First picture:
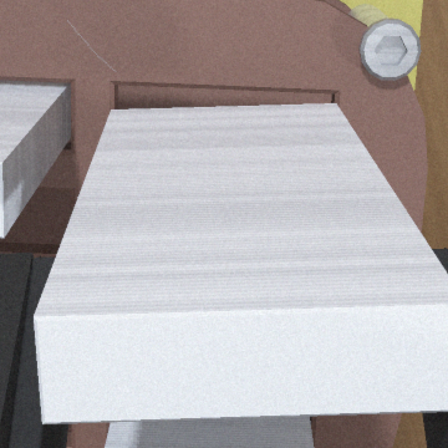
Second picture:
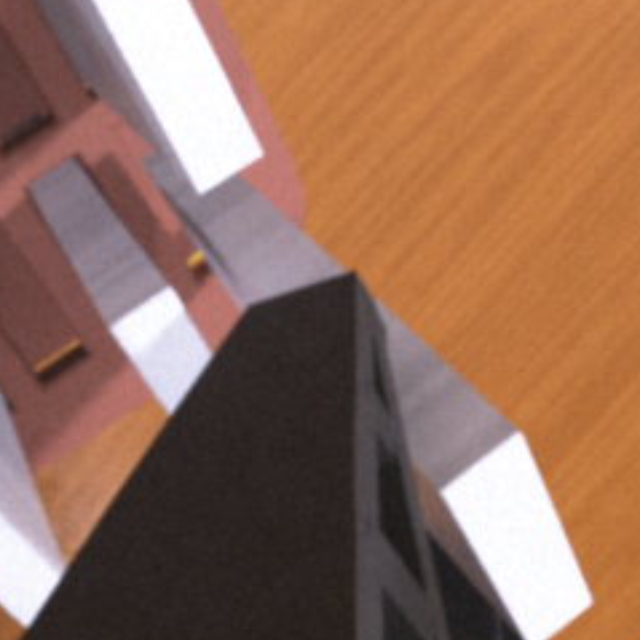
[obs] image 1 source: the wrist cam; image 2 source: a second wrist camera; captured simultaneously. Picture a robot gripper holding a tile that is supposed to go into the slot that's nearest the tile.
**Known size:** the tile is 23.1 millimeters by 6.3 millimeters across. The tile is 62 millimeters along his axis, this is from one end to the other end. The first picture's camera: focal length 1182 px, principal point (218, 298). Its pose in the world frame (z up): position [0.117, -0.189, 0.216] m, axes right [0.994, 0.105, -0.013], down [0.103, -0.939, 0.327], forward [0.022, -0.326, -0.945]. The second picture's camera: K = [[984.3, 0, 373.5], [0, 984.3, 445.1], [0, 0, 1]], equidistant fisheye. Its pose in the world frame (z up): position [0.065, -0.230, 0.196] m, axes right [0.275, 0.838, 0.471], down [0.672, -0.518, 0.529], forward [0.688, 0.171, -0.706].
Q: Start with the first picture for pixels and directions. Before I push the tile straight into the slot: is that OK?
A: No. Turn the tile 4° clockwise, as seen from its back end. Then push it straight in.
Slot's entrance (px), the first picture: (223, 124)
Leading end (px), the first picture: (224, 136)
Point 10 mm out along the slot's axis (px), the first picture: (222, 142)
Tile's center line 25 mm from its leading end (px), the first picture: (231, 196)
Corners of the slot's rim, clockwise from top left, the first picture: (114, 85), (335, 94), (330, 161), (113, 152)
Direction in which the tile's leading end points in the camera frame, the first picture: [-0.02, -0.33, 0.94]
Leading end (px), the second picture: (210, 218)
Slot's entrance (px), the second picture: (183, 194)
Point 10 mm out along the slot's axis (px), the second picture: (210, 222)
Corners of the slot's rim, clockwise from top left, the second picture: (112, 132), (165, 99), (247, 251), (199, 282)
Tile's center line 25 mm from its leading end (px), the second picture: (301, 315)
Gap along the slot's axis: 8.9 mm
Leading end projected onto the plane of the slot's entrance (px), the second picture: (186, 194)
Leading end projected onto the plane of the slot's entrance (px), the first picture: (225, 120)
